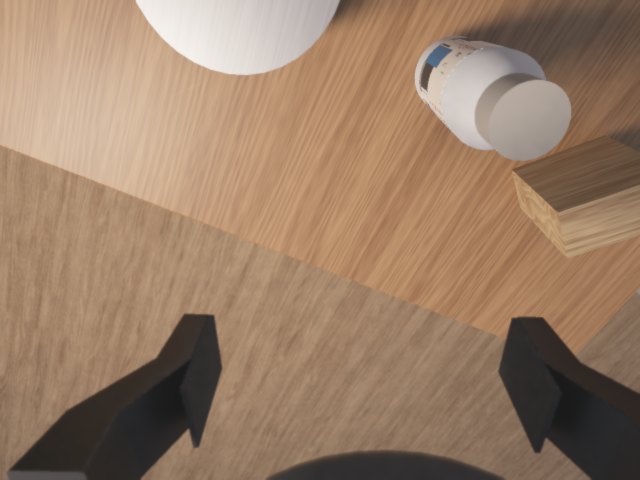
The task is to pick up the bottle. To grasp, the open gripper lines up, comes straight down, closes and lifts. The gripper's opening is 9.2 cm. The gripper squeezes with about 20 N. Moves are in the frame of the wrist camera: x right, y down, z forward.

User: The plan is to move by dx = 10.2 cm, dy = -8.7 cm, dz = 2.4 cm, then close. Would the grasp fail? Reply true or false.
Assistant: true

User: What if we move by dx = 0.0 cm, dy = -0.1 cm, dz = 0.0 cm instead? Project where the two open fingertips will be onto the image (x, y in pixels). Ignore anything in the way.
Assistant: (218, 339) and (503, 342)

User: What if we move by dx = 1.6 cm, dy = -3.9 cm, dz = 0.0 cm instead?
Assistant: (267, 221) and (553, 222)

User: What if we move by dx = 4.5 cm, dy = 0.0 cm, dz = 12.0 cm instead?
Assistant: (339, 295) and (494, 296)

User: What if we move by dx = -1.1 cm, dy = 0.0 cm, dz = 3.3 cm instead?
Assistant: (209, 322) and (440, 325)

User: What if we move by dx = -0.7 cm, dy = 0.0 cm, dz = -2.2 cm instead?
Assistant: (175, 360) and (512, 364)

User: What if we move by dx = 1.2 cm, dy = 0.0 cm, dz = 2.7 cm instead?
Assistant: (265, 325) and (505, 328)
